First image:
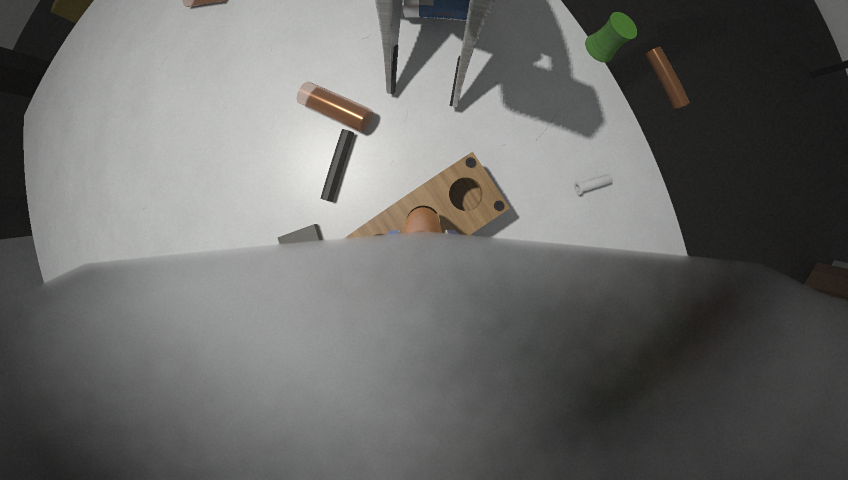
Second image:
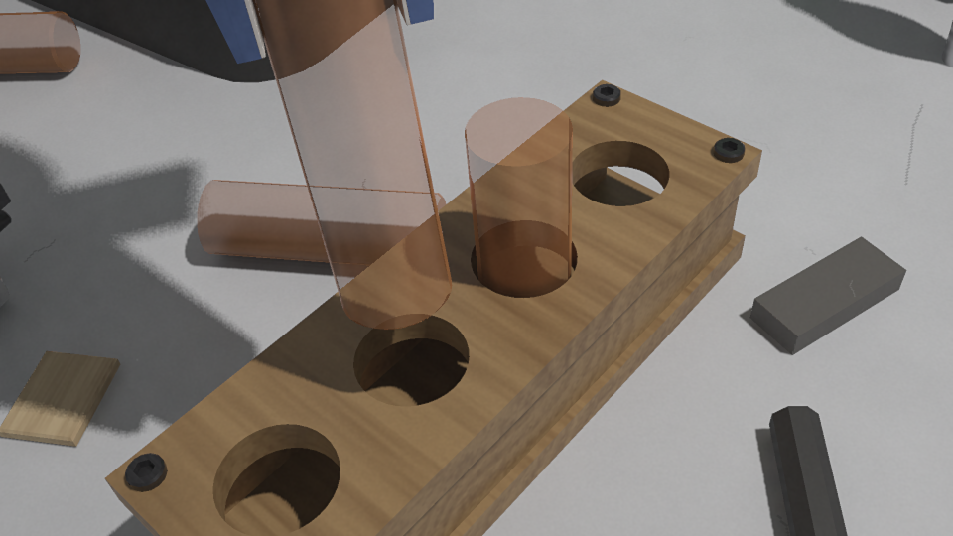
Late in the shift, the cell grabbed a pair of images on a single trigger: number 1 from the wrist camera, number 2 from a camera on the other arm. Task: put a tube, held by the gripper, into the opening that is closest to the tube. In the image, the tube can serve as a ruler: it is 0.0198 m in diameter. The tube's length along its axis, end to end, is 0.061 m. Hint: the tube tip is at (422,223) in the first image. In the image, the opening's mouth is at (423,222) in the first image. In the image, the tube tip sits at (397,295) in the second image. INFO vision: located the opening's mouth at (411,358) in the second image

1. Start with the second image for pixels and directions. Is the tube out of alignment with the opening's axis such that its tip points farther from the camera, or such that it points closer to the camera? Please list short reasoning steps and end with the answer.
If it were straight, the tube would be seen about 42° from end-on
It's seen about 52° from end-on
Its back end leans 52 - 42 = 10° farther from the camera, so its tip points closer to the camera
=> Closer
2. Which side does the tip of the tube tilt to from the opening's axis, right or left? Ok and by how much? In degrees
Right, 2°
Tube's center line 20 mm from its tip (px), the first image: (422,231)
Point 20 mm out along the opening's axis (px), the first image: (422,223)
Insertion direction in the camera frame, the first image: [0.03, -0.09, 1.00]
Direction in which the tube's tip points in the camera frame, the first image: [0.00, -0.26, 0.97]
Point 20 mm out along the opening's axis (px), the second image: (398,289)
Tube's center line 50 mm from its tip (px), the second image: (333,33)
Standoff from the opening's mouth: 18.4 mm
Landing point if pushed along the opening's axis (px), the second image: (410,358)
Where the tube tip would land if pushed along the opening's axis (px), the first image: (423,222)
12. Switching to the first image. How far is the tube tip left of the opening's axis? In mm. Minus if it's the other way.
-0.3
